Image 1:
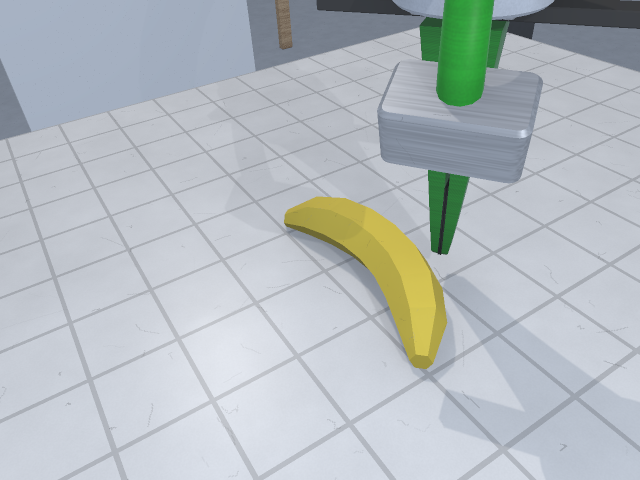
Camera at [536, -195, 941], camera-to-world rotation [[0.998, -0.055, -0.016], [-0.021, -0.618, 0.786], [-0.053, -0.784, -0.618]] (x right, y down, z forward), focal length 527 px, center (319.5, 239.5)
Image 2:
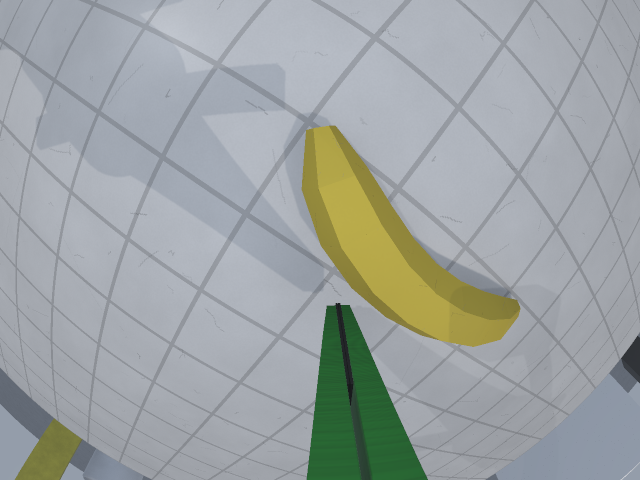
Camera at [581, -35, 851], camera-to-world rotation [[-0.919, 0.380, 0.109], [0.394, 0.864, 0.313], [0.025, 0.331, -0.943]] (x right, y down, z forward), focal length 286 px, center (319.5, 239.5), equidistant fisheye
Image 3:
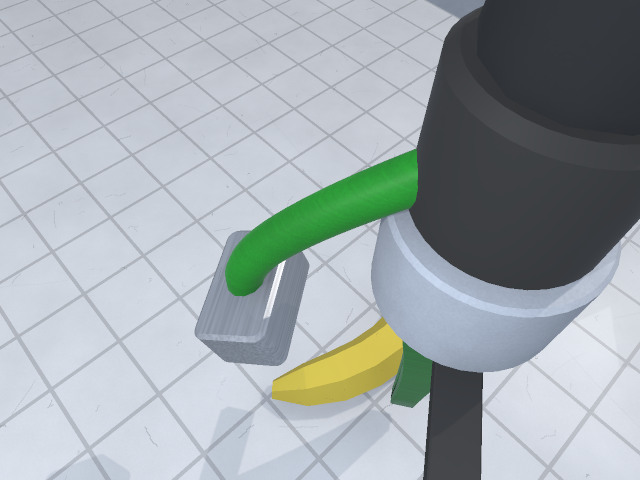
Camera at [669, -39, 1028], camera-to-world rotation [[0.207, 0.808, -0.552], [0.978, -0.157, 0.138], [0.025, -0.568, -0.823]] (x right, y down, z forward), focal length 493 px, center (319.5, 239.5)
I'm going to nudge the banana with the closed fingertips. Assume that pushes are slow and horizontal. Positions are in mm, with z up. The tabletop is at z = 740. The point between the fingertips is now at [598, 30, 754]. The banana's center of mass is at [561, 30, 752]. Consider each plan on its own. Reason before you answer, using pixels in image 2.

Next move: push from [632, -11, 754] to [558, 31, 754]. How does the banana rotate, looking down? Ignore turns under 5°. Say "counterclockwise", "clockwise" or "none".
Center of mass: [420, 279]
Path: [216, 262] to [429, 280]
Looking along the push, its line passes 1 mm left of the center of mass.
The fingertip meets that side 39° from head-on, so it slides along it, and the force ends up left of the center of mass.
That turns it clockwise.
Answer: clockwise

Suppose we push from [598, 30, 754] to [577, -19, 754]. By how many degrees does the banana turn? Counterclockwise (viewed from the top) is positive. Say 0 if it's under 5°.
Center of mass: [420, 279]
Path: [337, 315] to [341, 181]
Looking along the push, its line passes 34 mm left of the center of mass.
Pushing on the left turns it clockwise.
Answer: -14
